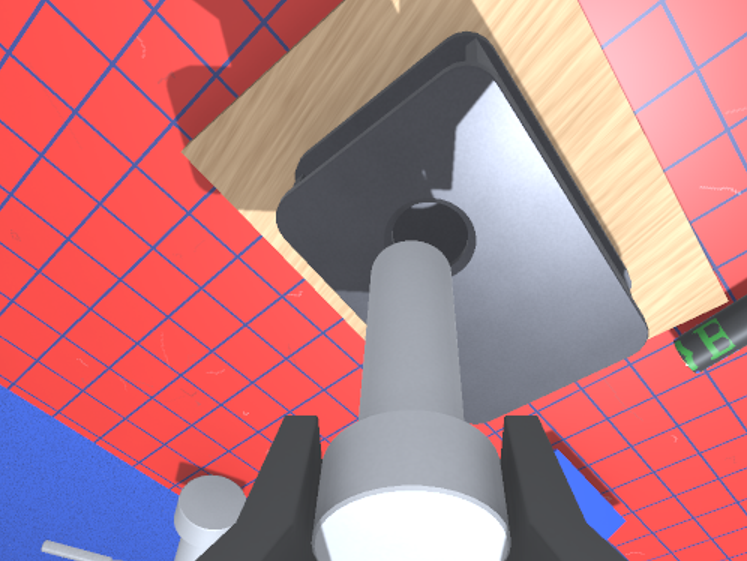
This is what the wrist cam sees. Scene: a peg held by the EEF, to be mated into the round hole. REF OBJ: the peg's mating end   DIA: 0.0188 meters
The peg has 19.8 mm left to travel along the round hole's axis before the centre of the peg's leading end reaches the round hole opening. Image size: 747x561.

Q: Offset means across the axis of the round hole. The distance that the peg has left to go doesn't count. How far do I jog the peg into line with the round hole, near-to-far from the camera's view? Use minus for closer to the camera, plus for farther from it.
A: +1.4 mm

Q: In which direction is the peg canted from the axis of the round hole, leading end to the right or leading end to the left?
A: left

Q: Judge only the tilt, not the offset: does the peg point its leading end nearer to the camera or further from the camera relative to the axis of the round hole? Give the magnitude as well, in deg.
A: 0 degrees

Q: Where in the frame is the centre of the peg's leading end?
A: (411, 276)

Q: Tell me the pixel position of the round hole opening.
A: (429, 241)

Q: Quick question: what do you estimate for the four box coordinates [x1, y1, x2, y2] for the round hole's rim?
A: [391, 205, 468, 274]

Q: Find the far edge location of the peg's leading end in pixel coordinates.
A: (408, 309)

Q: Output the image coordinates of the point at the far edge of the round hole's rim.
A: (426, 274)

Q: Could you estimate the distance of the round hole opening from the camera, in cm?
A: 16.8 cm

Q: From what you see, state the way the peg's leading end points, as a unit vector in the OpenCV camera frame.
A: [0.00, -0.68, 0.73]

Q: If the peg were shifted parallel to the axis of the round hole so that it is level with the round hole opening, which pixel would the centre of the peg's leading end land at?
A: (415, 235)
